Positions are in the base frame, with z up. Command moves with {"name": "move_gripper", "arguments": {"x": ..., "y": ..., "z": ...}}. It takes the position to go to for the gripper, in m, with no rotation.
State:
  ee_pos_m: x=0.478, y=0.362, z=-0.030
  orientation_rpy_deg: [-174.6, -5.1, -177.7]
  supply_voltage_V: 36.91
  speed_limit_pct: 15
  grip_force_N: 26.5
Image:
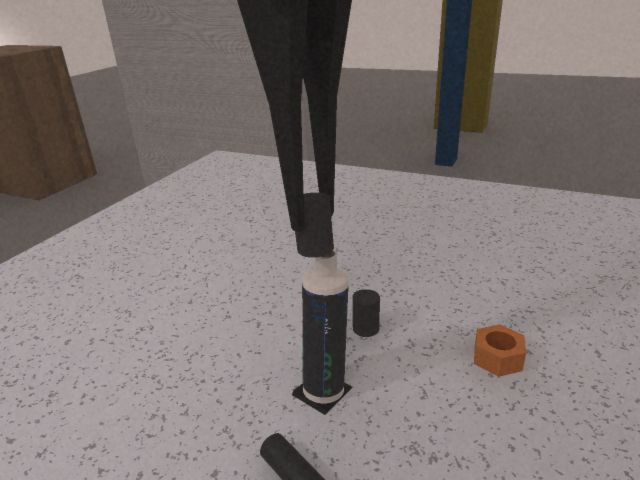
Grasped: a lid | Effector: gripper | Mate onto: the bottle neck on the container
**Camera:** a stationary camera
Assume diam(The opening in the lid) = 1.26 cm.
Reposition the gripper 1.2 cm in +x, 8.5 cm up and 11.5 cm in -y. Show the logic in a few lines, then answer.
Now at x=0.478, y=0.362, z=-0.030
Move by x=0.012, y=-0.115, z=0.085
x: 0.478 + 0.012 = 0.490
y: 0.362 - 0.115 = 0.247
z: -0.030 + 0.085 = 0.055
Answer: {"name": "move_gripper", "arguments": {"x": 0.490, "y": 0.247, "z": 0.055}}
